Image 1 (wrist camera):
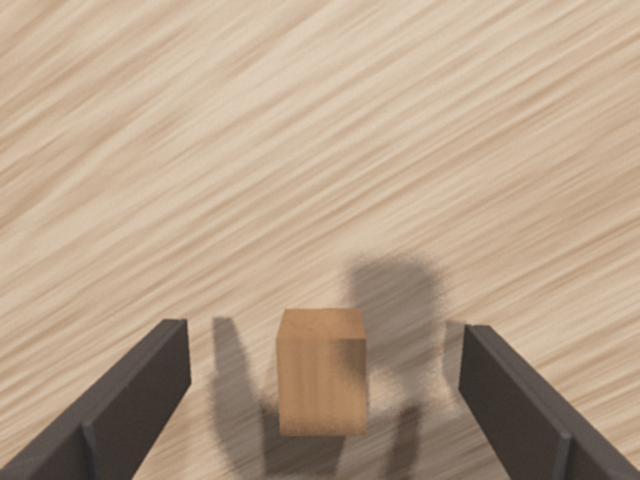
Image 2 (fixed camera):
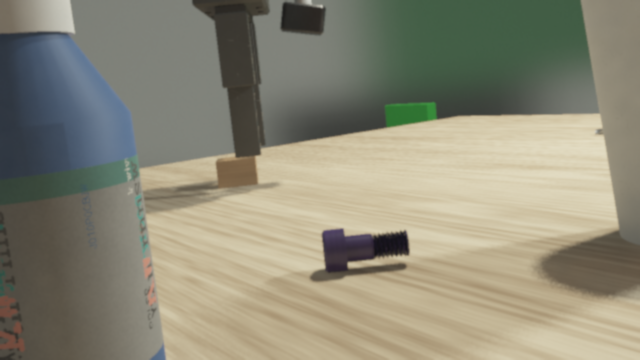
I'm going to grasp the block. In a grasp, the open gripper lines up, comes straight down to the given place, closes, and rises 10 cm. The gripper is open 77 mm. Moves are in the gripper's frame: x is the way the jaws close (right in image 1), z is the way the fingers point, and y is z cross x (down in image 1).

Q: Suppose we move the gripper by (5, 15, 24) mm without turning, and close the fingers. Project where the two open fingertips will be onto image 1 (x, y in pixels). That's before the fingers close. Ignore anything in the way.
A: (232, 355) and (446, 360)

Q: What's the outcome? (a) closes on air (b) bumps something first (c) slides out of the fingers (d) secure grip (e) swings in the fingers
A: d

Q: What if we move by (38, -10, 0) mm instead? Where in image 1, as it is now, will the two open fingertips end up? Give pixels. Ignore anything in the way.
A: (323, 322) and (602, 328)
